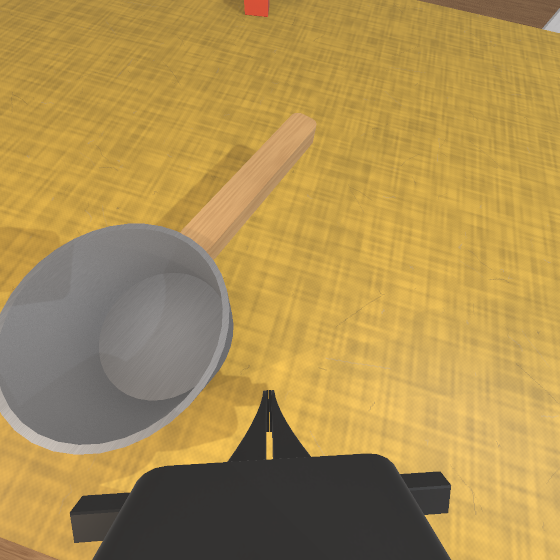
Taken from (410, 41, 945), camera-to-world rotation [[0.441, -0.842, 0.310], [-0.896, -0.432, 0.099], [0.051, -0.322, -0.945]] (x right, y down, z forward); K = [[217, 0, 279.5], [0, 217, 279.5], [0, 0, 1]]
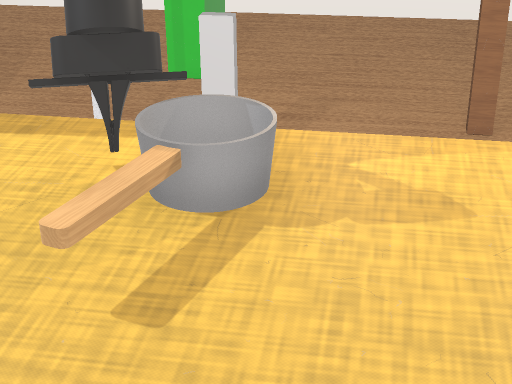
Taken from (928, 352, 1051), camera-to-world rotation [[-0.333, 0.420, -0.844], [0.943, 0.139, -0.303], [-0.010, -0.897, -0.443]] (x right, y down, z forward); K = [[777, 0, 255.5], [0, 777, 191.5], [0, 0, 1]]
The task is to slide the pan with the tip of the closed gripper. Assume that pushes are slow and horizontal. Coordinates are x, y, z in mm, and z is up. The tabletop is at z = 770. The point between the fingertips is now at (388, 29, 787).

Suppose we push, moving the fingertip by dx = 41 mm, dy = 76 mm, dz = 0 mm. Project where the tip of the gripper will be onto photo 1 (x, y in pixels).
(203, 289)

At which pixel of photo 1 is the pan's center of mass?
(163, 313)

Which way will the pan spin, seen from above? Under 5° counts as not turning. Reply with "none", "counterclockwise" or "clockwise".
counterclockwise

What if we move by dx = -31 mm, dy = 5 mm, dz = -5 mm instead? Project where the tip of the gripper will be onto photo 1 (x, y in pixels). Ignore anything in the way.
(238, 438)

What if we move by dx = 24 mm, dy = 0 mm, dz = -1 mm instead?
(284, 358)
